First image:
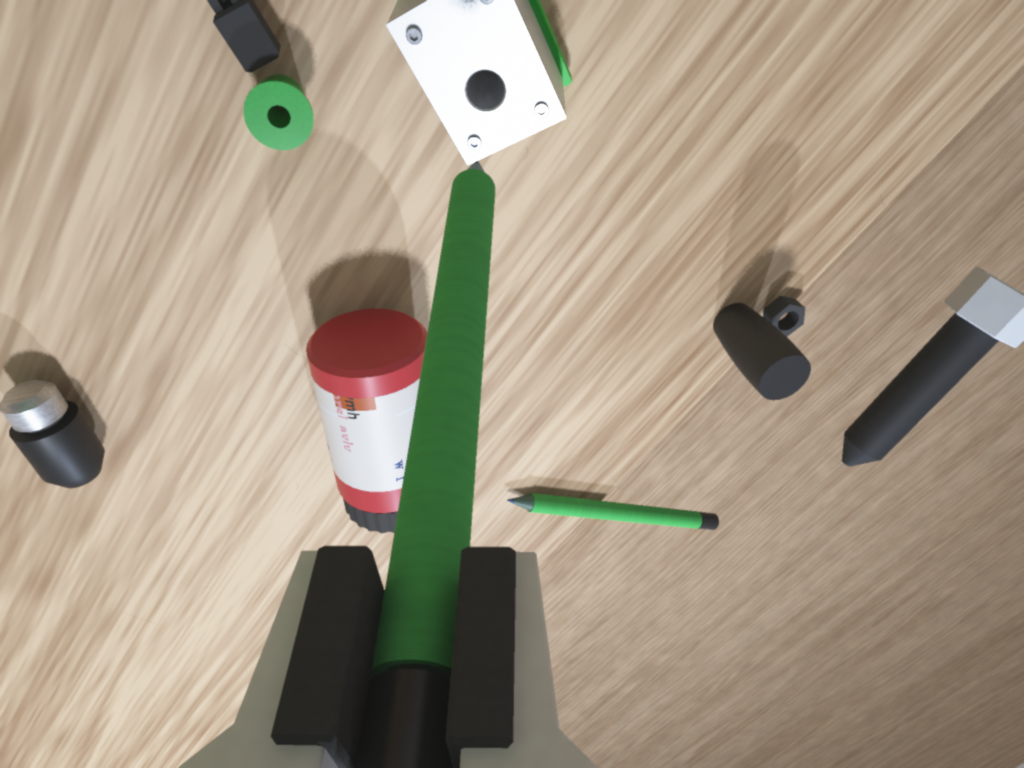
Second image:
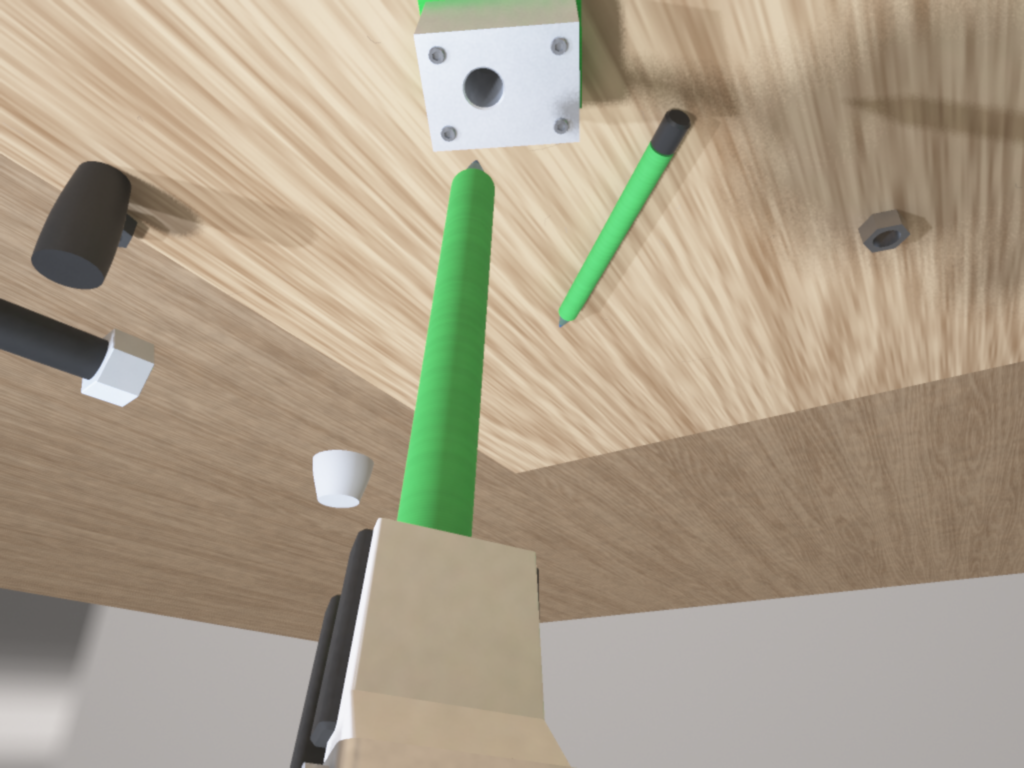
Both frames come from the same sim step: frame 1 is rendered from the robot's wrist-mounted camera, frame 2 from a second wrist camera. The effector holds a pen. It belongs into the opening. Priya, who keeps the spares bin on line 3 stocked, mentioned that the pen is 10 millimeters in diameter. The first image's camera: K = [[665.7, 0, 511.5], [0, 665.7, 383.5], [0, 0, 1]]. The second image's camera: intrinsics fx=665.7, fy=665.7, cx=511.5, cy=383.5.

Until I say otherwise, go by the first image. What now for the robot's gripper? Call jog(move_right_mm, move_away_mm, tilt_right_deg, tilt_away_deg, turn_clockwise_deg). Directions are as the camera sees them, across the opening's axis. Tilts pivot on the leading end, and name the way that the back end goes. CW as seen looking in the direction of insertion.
jog(0.1, 0.3, 0, 0, 0)
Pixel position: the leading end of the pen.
[476, 162]
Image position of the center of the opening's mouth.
[485, 90]
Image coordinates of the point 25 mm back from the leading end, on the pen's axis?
[470, 217]
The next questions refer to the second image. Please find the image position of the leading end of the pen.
[476, 161]
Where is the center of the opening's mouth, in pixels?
[483, 88]
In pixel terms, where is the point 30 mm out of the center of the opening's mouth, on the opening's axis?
[478, 135]
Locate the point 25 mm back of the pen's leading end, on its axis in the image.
[469, 217]
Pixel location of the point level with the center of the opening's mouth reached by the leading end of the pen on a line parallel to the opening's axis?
[484, 89]
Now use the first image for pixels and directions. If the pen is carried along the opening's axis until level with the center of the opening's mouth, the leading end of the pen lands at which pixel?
[485, 90]
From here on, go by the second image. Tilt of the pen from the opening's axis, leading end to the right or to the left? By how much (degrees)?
0 degrees
